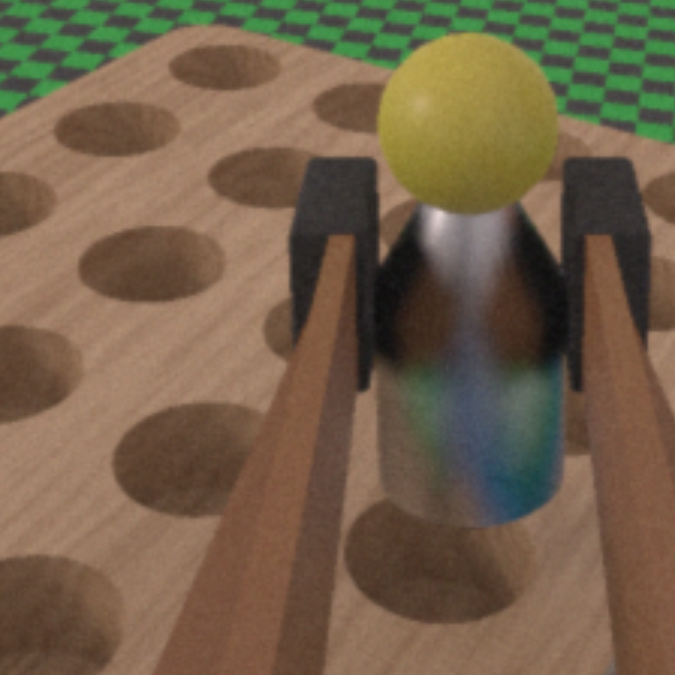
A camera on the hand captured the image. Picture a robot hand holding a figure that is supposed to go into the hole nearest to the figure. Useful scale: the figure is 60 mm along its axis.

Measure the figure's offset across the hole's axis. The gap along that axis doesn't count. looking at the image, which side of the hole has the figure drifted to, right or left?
right
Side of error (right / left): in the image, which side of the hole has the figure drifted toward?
Right
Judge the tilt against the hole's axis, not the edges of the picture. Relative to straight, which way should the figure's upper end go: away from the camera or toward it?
Its upper end should go toward the camera.
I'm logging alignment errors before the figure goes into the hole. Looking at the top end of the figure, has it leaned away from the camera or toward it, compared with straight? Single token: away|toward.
away
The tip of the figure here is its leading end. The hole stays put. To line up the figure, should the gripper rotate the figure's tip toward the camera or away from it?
Rotate the tip 2° away from the camera.
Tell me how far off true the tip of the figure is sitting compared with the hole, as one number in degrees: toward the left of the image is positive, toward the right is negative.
-4°
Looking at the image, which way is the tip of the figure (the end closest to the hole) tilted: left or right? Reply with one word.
right
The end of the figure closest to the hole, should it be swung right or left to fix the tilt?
It should be swung left.
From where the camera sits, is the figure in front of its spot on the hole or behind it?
behind
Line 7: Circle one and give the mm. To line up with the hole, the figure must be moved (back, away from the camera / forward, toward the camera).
Forward, toward the camera, 1.2 mm
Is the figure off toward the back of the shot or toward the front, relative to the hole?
Toward the back
